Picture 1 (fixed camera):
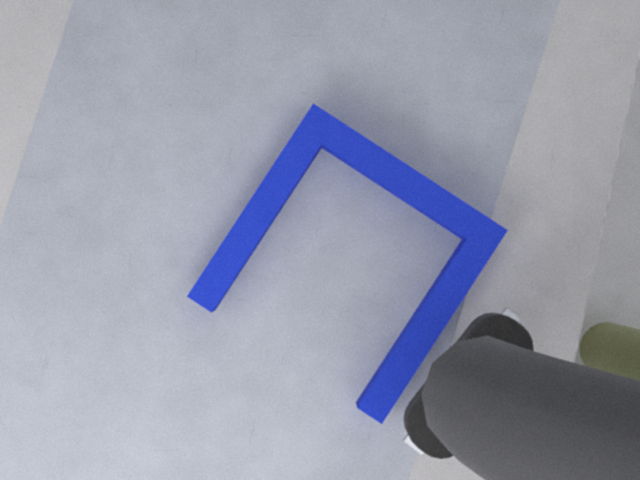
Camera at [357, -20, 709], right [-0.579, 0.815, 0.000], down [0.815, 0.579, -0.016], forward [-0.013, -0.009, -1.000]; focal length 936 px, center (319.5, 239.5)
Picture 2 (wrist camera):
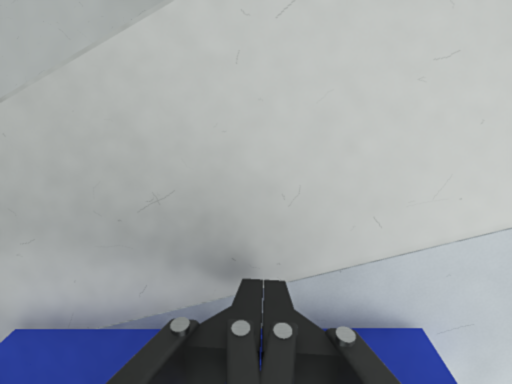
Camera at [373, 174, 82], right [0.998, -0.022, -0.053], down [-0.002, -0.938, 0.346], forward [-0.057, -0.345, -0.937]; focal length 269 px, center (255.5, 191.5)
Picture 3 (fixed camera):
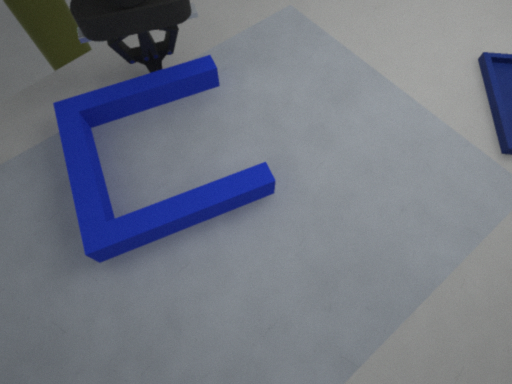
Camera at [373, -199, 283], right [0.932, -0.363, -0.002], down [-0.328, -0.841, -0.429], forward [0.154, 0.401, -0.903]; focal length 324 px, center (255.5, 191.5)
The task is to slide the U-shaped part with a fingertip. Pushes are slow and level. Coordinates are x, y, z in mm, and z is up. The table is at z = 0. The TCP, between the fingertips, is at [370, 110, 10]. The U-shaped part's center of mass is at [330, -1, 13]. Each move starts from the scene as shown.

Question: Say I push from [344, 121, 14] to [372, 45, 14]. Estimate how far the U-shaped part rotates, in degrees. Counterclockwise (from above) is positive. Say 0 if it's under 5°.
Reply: -14

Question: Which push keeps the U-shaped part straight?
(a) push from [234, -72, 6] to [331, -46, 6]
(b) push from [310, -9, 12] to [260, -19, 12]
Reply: (b)

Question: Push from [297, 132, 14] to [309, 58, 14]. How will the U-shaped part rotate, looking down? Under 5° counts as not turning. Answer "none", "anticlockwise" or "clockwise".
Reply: none

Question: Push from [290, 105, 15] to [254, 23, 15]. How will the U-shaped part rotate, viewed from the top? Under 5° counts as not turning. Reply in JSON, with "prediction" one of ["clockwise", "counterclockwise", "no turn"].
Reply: {"prediction": "counterclockwise"}
